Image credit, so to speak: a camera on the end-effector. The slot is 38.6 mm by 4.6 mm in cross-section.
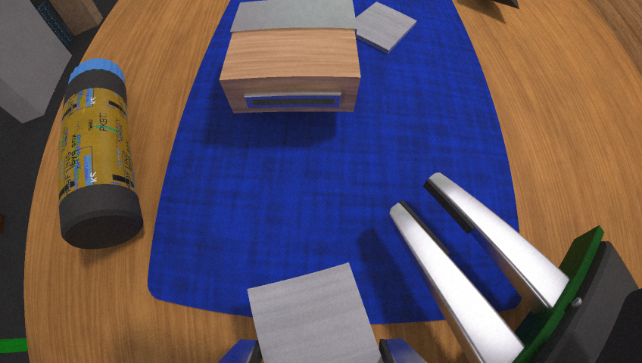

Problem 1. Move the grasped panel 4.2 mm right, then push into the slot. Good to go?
No. That move goes the wrong way. Tilt the grasped panel's tail end 14° left and 16° away from the camera, pivoting on its leading end. Shift the grasped panel 4.2 mm left. Then slide it straight in.
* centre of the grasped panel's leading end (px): [298, 277]
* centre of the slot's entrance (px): [292, 101]
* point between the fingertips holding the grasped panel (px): [321, 347]
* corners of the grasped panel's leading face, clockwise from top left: [247, 288], [348, 262], [348, 265], [250, 291]
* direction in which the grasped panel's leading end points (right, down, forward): [-0.28, -0.79, 0.54]
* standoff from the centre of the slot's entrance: 76.3 mm
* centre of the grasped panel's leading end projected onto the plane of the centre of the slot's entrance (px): [301, 101]
